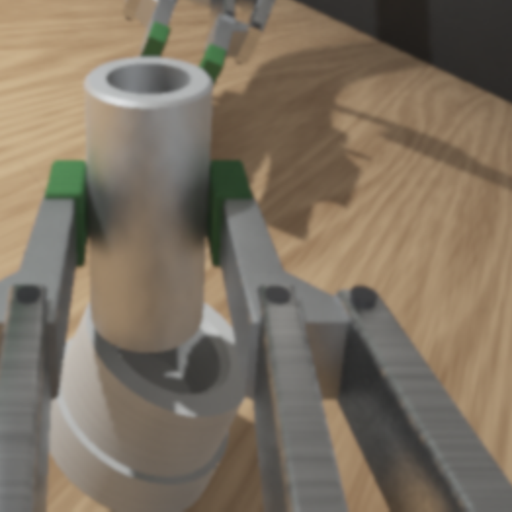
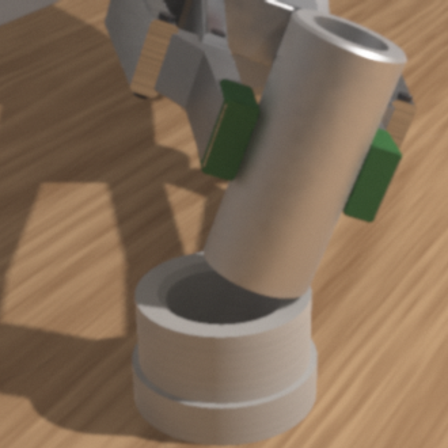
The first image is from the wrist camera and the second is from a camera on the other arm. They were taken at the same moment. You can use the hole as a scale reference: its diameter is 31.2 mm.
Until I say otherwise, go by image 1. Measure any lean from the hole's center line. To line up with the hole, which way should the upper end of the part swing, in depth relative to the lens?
Away from the lens
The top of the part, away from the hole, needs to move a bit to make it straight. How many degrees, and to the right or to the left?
19° to the right
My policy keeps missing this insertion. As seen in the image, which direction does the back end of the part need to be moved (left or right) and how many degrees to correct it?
Right, 19 degrees
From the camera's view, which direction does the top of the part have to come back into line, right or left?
Right
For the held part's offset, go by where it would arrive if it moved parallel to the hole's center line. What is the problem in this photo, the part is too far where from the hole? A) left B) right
A
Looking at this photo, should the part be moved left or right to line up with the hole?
It should be moved right.
